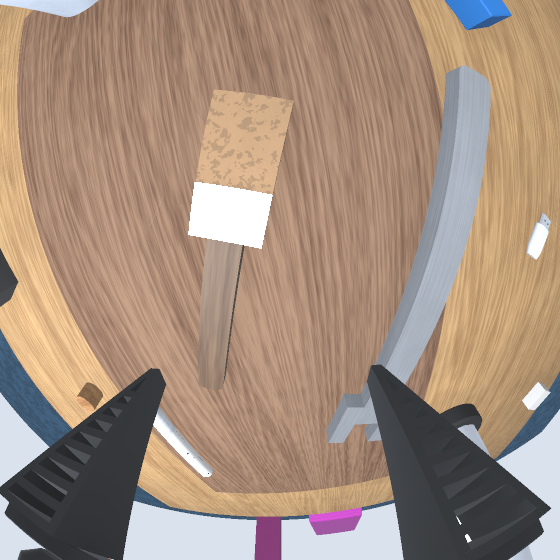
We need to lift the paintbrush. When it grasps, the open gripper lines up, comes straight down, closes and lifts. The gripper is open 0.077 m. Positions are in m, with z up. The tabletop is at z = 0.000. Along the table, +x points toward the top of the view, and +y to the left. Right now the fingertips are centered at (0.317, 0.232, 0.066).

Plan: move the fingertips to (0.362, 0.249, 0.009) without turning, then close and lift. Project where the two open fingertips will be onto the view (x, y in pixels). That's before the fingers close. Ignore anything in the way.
(160, 225) and (312, 213)

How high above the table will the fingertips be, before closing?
0.009 m

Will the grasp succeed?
Yes

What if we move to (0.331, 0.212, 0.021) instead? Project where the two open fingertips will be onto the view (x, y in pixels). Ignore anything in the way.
(230, 292) and (386, 285)

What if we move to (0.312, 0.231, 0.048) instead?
(183, 356) and (359, 352)

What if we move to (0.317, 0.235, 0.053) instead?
(166, 355) and (353, 352)

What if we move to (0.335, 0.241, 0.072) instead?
(121, 347) and (360, 347)
